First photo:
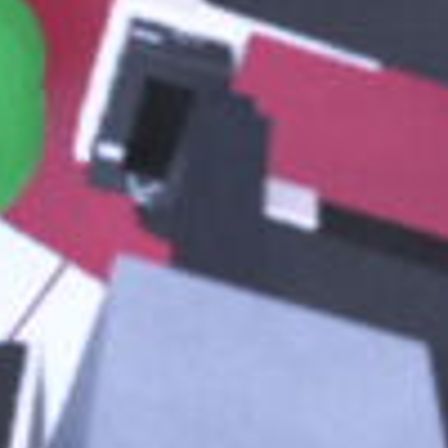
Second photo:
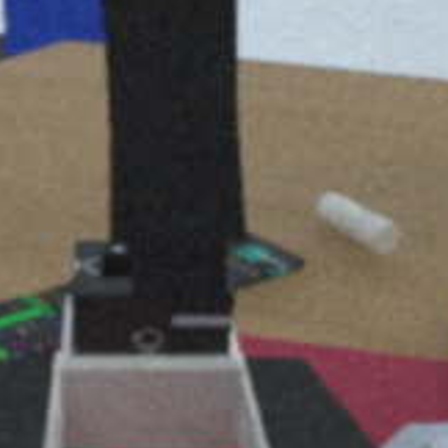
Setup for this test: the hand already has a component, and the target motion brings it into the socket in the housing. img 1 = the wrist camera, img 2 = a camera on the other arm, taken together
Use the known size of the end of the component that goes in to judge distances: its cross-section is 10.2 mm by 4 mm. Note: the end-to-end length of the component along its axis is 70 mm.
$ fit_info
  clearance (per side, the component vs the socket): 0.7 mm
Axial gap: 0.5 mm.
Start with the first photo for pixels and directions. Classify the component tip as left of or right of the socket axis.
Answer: right
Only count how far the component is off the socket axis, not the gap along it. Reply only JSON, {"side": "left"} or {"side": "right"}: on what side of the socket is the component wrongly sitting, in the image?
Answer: {"side": "right"}
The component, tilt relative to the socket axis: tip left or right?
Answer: right
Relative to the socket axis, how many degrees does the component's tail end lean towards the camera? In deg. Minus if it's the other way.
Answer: -3.8
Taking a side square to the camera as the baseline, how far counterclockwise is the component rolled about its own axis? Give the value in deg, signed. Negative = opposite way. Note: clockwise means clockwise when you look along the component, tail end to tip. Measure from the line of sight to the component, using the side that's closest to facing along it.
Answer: -17.4
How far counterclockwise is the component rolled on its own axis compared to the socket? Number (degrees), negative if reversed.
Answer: -1.5
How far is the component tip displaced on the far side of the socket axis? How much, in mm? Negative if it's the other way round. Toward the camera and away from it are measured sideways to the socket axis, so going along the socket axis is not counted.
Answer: -0.8
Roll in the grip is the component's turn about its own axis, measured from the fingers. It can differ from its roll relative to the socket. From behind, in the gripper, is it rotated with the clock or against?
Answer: with
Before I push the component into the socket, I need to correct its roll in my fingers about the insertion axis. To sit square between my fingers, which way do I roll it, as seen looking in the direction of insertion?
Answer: Counterclockwise
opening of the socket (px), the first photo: (157, 132)
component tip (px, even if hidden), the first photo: (221, 128)
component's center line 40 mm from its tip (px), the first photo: (213, 357)
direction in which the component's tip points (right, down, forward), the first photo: [0.03, -0.53, 0.85]
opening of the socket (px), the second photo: (150, 264)
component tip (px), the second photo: (178, 291)
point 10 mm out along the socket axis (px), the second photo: (153, 188)
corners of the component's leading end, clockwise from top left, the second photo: (135, 284), (220, 280), (224, 298), (135, 302)
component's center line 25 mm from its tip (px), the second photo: (170, 69)
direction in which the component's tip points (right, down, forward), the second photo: [0.07, 0.86, 0.50]
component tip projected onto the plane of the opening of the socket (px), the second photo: (178, 295)
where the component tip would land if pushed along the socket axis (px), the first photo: (221, 126)
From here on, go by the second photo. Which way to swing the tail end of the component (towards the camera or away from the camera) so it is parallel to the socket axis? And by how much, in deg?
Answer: towards, 0.7°
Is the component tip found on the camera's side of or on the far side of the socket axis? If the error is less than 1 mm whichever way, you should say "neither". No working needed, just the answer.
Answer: camera's side
